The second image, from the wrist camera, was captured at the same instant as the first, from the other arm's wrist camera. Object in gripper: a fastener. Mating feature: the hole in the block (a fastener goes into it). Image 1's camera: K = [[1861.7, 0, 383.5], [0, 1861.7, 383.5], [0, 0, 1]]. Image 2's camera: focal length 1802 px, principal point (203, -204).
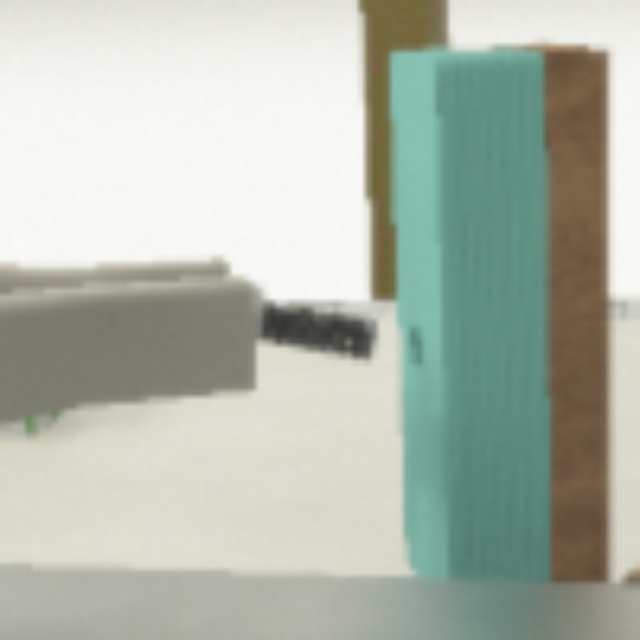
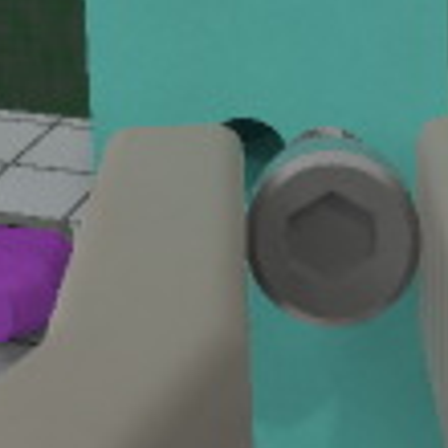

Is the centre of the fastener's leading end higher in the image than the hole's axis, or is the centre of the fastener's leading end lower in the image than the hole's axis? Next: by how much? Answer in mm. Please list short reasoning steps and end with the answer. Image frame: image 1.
Leading end at (371, 340), hole at (416, 345)
Gap along the axis ≈ 9.5 mm
Pushed straight in, it lands at (425, 336)
Its miss has a component of 8.4 px toward the top of the picture
Scale that way ≈ 5.72 px/mm
Offset = 8.4 / 5.72 = 1.5 mm
Answer: 1.5 mm higher

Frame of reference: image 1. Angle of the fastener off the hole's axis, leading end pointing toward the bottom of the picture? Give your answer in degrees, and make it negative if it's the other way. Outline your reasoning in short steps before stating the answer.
Leading end at (371, 340)
20 mm back along its center line: (258, 320)
If it were straight, that would be at (256, 349)
The difference has a component of 28.4 px toward the top of the picture
At about 5.91 px/mm, that's 28.4 / 5.91 = 4.8 mm
Its rear end leans asin(4.8 / 20) = 14° that way, so its leading end points toward the bottom of the picture
Answer: 14

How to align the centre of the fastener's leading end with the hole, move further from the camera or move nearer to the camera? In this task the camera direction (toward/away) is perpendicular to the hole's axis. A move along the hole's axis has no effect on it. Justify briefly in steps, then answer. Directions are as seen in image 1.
Image 1: leading end at (371, 340), hole at (416, 345)
Image 2: leading end at (327, 171), hole at (243, 160)
Let g be the gap along the axis, d the offset away from image 1's camera, and s the offset downward in image 1
s ≈ -1.5 mm
In image 1 it looks 7.5 mm out along the axis: 0.97 g + 0.23 d = 7.5
In image 2 it looks 7.1 mm across the axis (right is positive): -0.98 d + 0.2 s = 7.1
Solving: g = 9.5 mm, d = -7.6 mm
Answer: further
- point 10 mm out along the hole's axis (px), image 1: (360, 349)
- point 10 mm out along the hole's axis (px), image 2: (244, 208)
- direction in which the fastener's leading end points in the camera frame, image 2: [0.06, 0.03, 1.00]
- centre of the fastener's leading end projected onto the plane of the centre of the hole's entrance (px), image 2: (321, 127)

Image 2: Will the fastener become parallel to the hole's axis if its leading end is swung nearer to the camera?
yes

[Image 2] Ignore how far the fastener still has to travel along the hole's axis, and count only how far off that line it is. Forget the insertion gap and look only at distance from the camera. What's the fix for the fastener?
Move it away from the camera.

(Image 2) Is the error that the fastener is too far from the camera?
No
